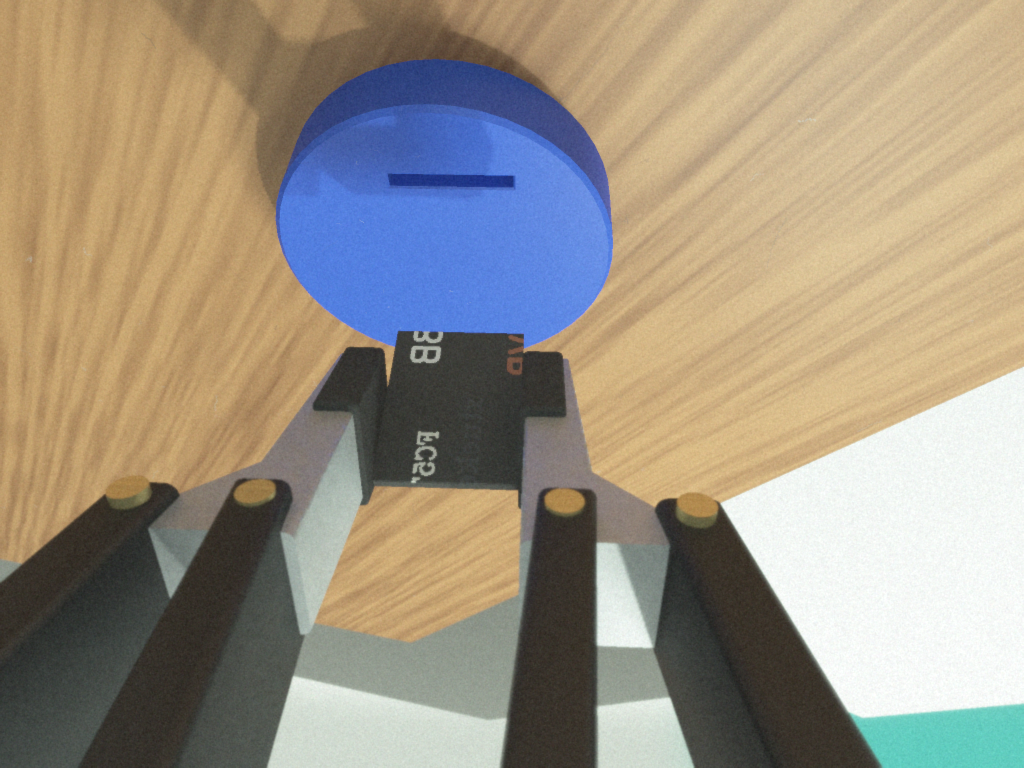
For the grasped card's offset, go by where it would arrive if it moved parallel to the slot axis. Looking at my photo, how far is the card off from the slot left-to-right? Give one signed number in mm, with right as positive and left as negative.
+5.6 mm
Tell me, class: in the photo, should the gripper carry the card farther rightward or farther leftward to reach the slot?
It should carry it farther leftward.
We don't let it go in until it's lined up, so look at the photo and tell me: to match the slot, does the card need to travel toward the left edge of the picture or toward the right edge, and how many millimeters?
Toward the left edge, 5.6 mm
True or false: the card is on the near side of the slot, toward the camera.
False
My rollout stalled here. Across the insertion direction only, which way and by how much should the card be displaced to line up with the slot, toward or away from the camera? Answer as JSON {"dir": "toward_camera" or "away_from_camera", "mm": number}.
{"dir": "toward_camera", "mm": 13.5}
